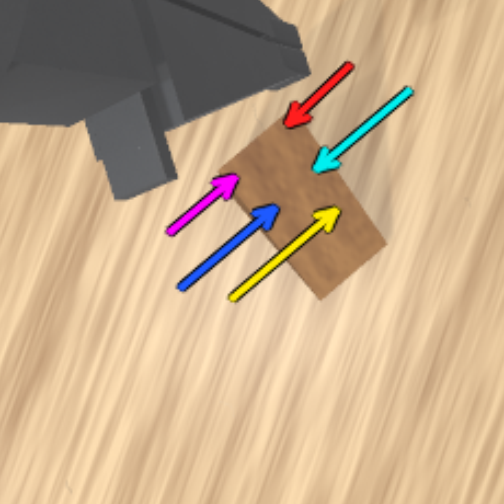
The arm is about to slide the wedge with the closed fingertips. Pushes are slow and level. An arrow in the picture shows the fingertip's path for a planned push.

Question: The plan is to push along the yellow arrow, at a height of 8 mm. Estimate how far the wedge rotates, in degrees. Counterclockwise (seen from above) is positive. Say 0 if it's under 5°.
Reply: 52
